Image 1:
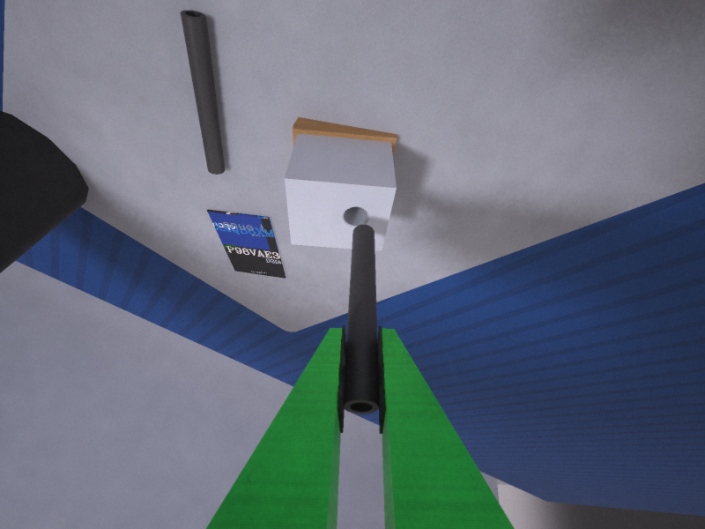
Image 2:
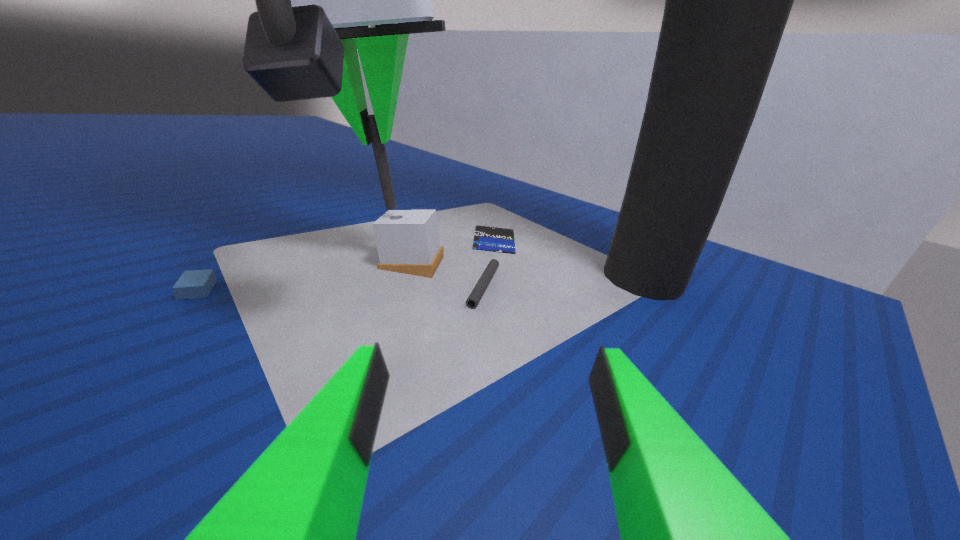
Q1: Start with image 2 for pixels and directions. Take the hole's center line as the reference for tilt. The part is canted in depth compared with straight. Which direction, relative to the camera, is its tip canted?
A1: Away from the camera
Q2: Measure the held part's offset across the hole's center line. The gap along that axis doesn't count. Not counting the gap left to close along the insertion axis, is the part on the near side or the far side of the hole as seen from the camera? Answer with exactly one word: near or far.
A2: far
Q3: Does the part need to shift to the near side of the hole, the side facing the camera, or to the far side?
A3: near
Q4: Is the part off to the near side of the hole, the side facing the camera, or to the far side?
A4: far
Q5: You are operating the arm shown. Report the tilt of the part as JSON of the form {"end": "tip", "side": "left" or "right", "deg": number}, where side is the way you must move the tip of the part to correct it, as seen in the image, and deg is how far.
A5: {"end": "tip", "side": "left", "deg": 2}
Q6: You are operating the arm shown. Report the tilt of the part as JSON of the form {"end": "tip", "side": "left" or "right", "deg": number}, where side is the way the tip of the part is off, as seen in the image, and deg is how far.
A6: {"end": "tip", "side": "right", "deg": 2}
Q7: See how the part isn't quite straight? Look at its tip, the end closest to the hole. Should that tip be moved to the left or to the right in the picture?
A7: Left
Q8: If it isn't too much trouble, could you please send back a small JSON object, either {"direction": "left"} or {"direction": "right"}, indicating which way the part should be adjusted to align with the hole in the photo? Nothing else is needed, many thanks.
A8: {"direction": "right"}
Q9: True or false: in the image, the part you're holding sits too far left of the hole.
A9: True
